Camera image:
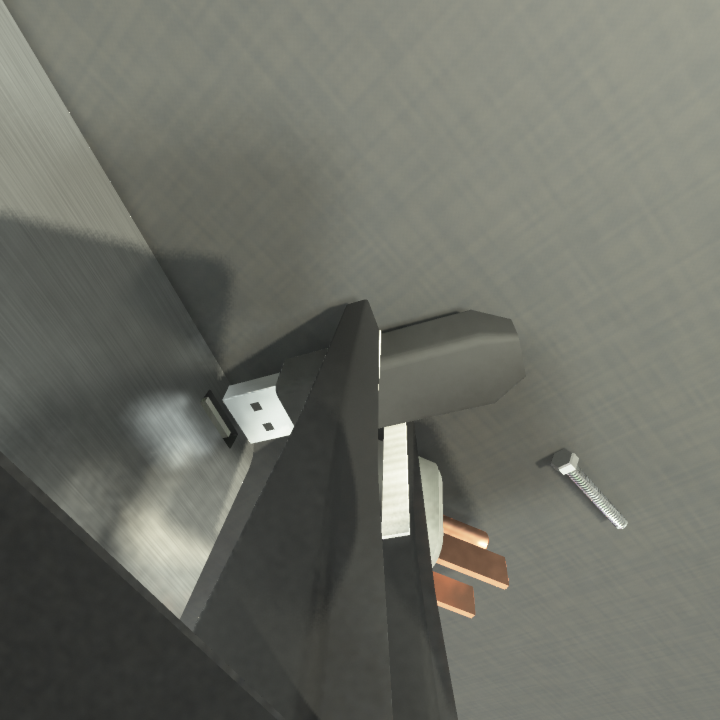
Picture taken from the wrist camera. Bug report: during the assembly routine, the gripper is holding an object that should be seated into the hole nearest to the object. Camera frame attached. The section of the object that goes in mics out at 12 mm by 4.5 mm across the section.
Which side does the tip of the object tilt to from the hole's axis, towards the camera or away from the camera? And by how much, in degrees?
3 degrees towards

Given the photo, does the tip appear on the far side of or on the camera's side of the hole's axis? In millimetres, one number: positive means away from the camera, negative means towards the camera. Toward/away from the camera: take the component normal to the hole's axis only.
0.0

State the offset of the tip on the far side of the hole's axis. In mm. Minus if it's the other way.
0.0

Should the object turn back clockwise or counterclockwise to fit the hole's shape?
clockwise

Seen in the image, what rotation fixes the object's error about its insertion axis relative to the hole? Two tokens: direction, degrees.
clockwise 3

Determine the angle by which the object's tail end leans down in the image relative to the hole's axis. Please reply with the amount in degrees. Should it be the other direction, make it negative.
-1

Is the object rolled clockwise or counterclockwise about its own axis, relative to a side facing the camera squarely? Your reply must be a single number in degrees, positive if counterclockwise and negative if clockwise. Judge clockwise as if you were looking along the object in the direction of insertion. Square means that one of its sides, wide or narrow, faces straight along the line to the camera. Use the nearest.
35

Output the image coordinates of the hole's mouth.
[220, 419]

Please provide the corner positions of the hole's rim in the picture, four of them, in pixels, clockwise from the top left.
[209, 388], [238, 434], [230, 449], [199, 403]

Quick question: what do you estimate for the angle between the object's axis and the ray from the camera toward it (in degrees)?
61

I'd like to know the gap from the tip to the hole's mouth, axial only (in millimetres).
4.5

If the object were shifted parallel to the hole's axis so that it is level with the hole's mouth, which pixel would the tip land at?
[220, 419]
